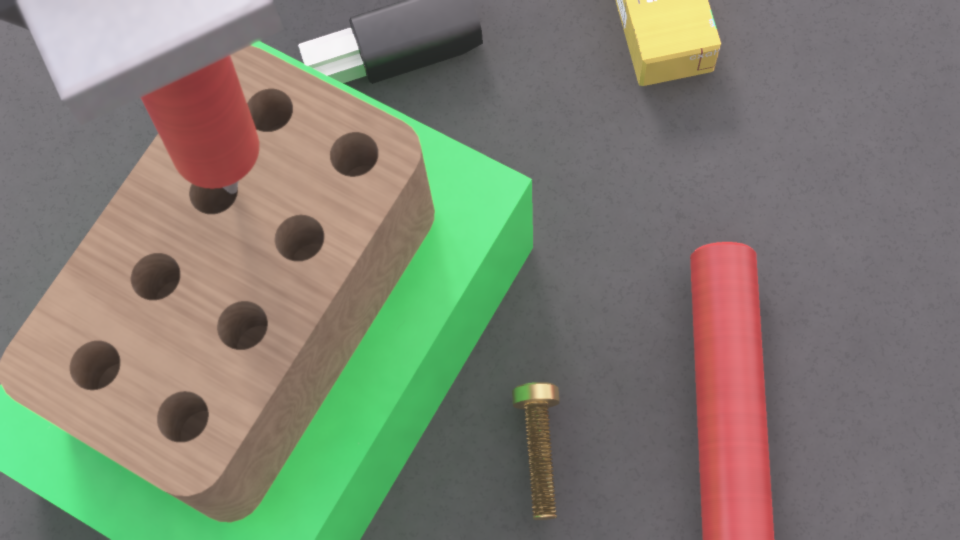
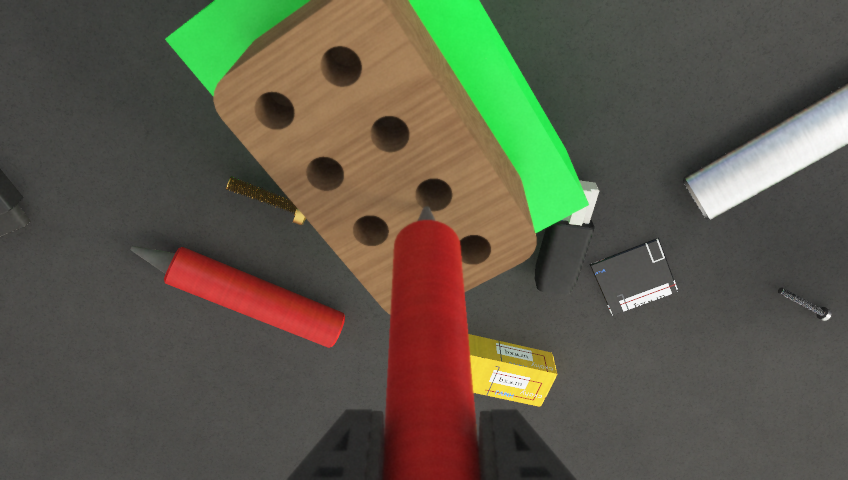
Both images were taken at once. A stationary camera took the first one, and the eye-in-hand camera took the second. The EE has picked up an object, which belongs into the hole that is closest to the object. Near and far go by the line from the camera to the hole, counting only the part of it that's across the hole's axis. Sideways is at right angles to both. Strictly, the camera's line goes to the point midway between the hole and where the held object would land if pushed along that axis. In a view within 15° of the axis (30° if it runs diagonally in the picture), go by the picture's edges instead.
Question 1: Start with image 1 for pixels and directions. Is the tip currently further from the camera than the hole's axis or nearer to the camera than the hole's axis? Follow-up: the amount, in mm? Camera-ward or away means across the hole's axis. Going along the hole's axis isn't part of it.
2.3 mm nearer
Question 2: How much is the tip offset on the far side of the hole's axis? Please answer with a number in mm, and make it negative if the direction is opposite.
-2.3
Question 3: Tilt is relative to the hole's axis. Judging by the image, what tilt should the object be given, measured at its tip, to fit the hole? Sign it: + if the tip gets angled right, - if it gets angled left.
4°
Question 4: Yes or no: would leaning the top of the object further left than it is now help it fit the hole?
yes
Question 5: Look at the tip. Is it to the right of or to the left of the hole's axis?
right
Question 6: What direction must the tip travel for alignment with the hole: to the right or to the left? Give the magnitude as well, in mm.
3.4 mm left
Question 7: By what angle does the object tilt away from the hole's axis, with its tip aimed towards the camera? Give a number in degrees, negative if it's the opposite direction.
1
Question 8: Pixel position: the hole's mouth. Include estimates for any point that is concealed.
(213, 191)
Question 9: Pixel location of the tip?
(232, 189)
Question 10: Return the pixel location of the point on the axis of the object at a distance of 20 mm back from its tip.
(213, 142)
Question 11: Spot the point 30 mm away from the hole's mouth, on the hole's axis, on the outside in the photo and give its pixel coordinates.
(172, 125)
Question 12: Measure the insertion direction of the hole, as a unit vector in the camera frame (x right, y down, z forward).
[0.05, 0.33, 0.94]
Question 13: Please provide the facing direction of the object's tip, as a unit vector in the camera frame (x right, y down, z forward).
[0.00, 0.37, 0.93]
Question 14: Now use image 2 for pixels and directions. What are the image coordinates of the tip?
(426, 209)
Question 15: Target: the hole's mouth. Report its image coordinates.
(433, 195)
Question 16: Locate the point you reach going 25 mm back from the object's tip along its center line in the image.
(427, 266)
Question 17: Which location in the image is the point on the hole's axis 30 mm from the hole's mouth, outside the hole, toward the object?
(434, 256)
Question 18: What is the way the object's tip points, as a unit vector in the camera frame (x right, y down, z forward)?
[-0.02, -0.57, 0.82]
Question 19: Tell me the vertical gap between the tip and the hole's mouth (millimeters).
1.2
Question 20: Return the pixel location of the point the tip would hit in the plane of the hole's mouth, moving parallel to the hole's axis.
(426, 207)
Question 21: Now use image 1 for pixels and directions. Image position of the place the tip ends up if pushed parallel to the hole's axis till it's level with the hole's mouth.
(234, 191)
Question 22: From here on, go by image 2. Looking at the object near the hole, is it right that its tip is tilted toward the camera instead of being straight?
Yes
